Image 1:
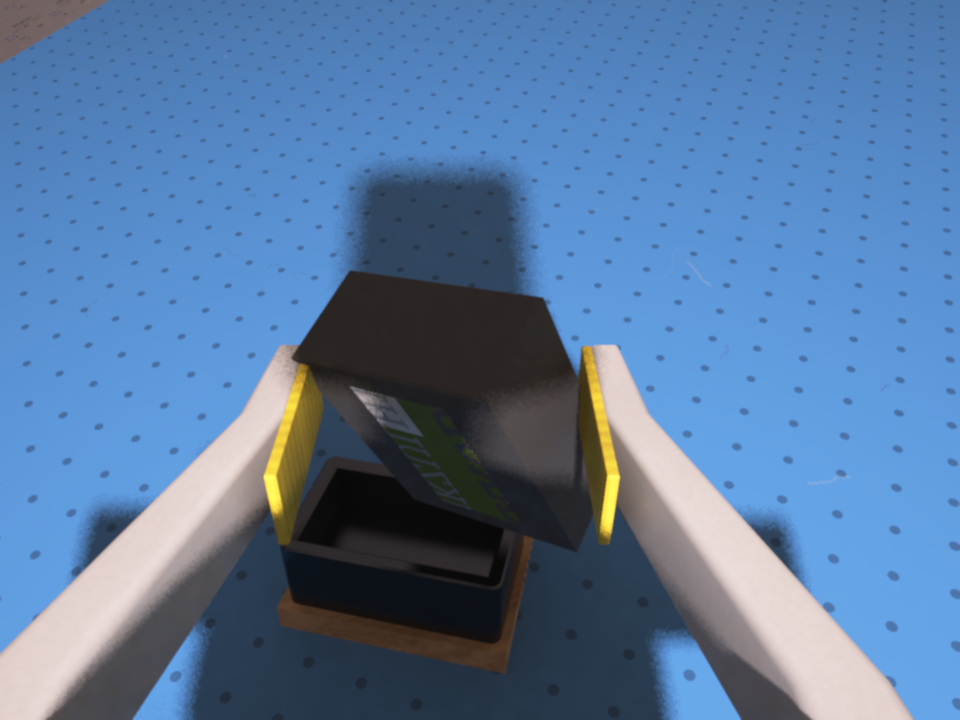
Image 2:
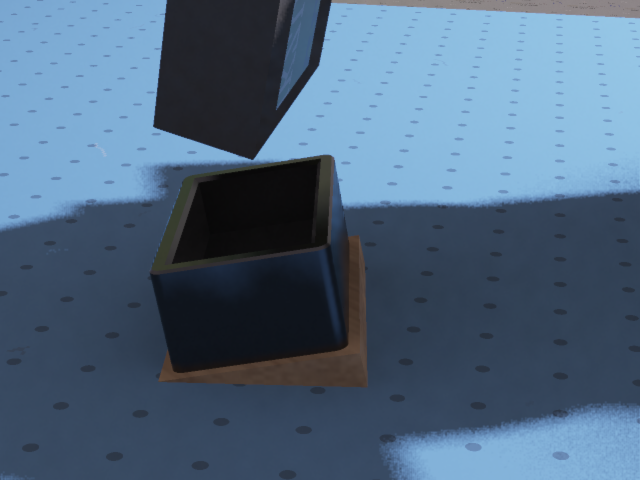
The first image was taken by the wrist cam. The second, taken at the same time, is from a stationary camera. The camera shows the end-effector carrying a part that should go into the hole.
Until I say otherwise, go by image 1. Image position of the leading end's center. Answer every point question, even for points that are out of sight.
[511, 483]

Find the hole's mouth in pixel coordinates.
[406, 515]

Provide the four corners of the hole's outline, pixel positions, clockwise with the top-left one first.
[337, 465], [510, 494], [488, 574], [296, 537]

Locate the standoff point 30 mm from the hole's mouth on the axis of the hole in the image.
[397, 396]

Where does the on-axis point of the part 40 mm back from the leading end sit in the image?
[427, 355]

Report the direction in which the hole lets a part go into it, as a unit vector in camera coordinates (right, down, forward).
[0.00, 0.80, 0.59]

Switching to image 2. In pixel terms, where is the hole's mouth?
[249, 207]

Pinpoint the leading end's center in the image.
[240, 96]

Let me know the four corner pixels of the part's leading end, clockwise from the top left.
[230, 41], [315, 67], [251, 159], [156, 128]

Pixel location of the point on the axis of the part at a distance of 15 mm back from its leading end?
[252, 19]

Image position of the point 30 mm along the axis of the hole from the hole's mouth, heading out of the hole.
[211, 24]

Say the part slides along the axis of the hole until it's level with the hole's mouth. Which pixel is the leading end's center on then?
[254, 166]

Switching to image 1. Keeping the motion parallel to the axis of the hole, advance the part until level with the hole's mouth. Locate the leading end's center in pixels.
[509, 531]

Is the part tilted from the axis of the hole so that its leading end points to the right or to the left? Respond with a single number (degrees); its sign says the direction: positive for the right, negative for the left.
20

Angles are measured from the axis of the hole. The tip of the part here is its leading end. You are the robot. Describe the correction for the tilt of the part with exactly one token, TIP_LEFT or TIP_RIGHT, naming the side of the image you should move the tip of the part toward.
TIP_LEFT

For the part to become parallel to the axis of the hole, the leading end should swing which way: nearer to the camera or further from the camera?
Nearer

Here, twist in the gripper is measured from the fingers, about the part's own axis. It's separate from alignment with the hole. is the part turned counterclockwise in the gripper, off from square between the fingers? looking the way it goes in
no

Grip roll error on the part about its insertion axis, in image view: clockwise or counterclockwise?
clockwise

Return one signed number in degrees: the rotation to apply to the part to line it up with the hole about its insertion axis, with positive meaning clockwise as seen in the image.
-17

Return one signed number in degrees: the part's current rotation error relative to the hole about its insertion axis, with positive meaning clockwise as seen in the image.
17

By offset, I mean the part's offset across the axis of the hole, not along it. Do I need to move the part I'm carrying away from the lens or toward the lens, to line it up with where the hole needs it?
I need to move it away from the lens.

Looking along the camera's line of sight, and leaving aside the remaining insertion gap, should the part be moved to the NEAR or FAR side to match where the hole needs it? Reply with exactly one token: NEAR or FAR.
FAR
